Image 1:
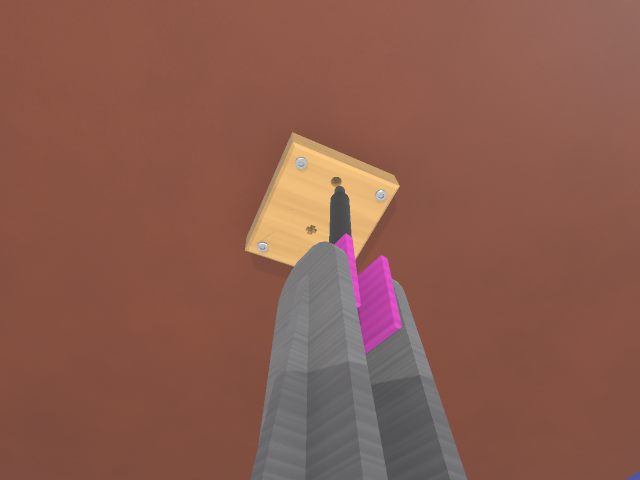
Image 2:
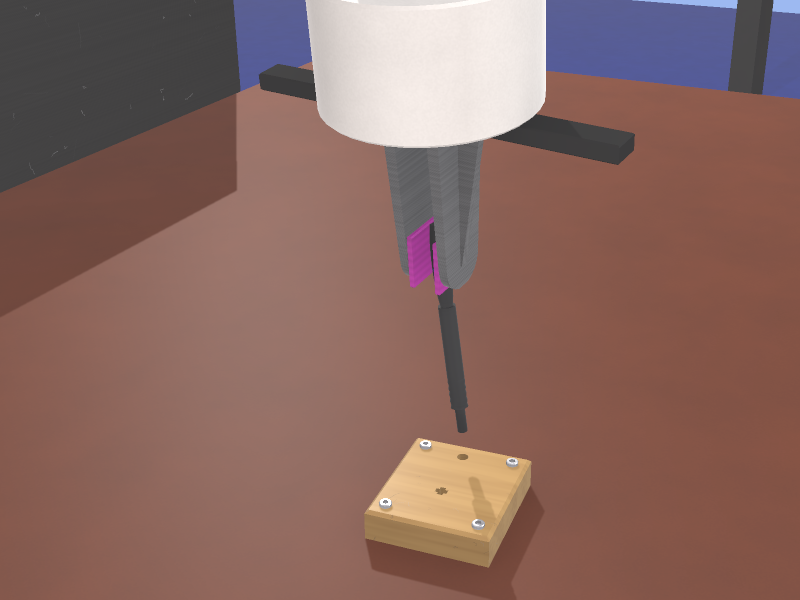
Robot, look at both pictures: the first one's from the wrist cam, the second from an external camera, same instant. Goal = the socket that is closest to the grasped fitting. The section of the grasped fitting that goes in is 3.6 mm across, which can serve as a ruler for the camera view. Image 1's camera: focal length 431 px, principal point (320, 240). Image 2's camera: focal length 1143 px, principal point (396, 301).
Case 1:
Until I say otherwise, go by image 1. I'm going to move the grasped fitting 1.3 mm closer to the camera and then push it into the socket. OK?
Not yet. That move goes the wrong way. Tilt the grasped fitting's back end 5° right and 8° farther from the camera, pivoting on its tip. Move the grasped fitting 1.3 mm farther from the camera. Then slide it straight in.
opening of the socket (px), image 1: (336, 181)
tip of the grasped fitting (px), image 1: (339, 190)
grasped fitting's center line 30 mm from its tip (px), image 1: (340, 226)
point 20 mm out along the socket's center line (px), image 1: (342, 207)
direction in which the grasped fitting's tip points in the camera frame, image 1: [0.04, -0.44, 0.90]
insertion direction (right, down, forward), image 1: [-0.08, -0.54, 0.84]
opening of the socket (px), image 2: (462, 456)
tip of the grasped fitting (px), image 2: (462, 430)
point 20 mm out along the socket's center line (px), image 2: (463, 408)
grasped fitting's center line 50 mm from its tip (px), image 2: (445, 299)
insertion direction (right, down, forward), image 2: [0.02, 0.90, 0.44]
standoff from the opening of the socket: 10.1 mm
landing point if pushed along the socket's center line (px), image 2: (462, 454)
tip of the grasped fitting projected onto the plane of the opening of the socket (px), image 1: (336, 178)
